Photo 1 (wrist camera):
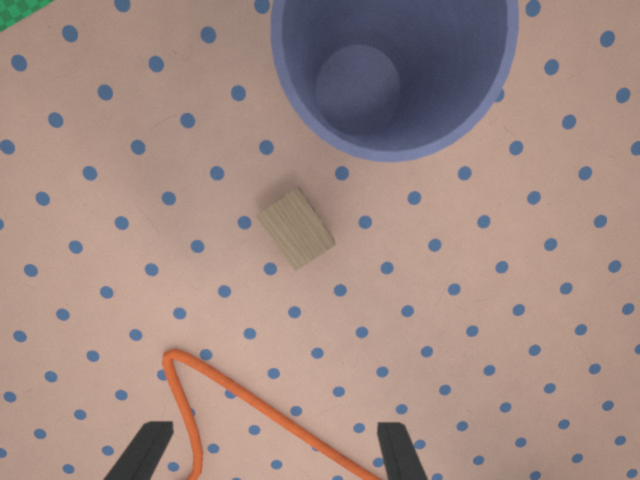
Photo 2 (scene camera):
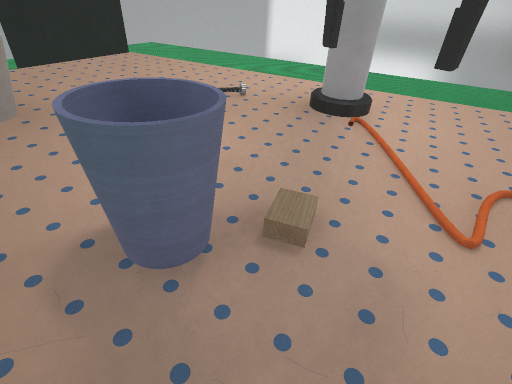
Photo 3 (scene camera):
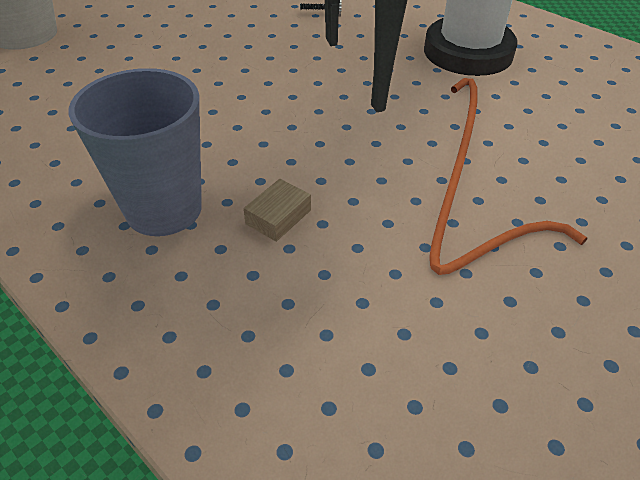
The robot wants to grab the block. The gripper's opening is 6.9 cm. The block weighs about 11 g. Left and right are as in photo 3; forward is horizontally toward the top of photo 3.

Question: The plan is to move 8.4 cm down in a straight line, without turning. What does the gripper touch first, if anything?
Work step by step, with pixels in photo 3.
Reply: Path of the gripper's tip: (353, 73) to (346, 180)
Height above the table: 10.8 cm to 2.4 cm
Nothing is in the way.
Answer: Nothing
